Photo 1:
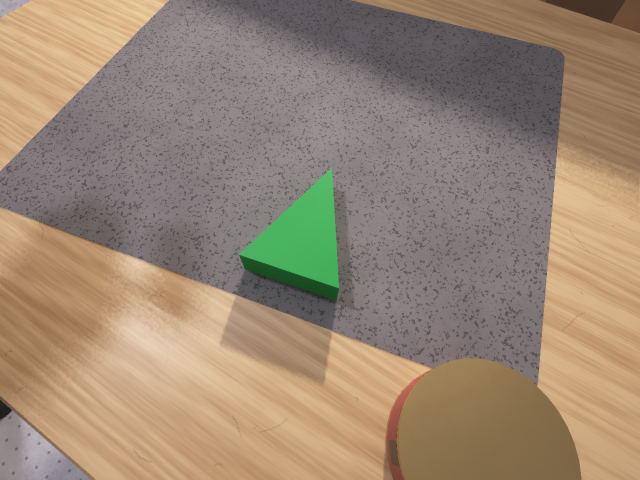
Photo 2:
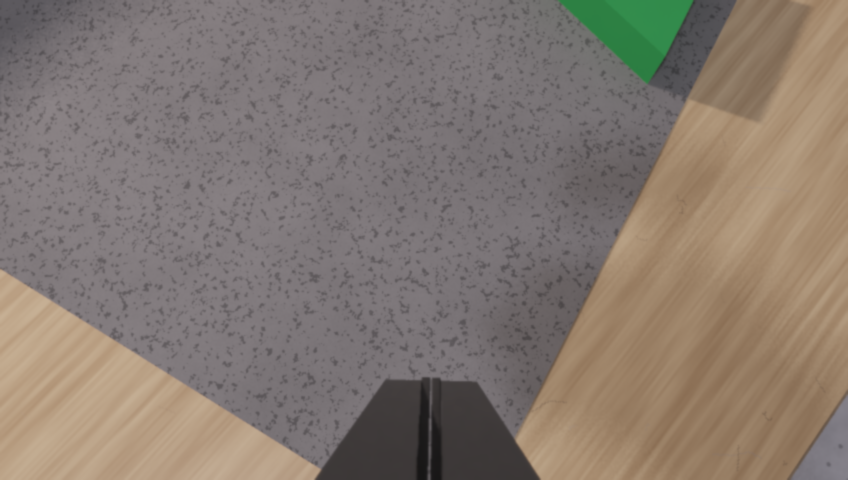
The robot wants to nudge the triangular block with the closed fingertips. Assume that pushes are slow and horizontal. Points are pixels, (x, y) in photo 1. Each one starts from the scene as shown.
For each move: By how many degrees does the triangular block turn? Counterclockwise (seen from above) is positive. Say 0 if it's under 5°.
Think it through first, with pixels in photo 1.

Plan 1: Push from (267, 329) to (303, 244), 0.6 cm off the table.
Center of mass: (304, 241)
Looking along the push, its line passes 0.1 cm left of the center of mass.
That leaves almost no lever to turn it.
Answer: 0

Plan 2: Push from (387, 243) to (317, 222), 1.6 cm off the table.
Center of mass: (304, 241)
Looking along the push, its line passes 1.4 cm right of the center of mass.
Pushing on the right turns it counterclockwise.
Answer: 13

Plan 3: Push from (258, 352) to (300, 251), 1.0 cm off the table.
Center of mass: (304, 241)
The line of the push goes through the center of mass.
That leaves almost no lever to turn it.
Answer: 0

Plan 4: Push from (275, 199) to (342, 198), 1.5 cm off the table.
Center of mass: (304, 241)
Looking along the push, its line passes 3.2 cm left of the center of mass.
Pushing on the left turns it clockwise.
Answer: -29

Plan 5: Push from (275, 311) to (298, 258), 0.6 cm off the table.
Center of mass: (304, 241)
Looking along the push, its line passes 0.1 cm left of the center of mass.
That leaves almost no lever to turn it.
Answer: 0
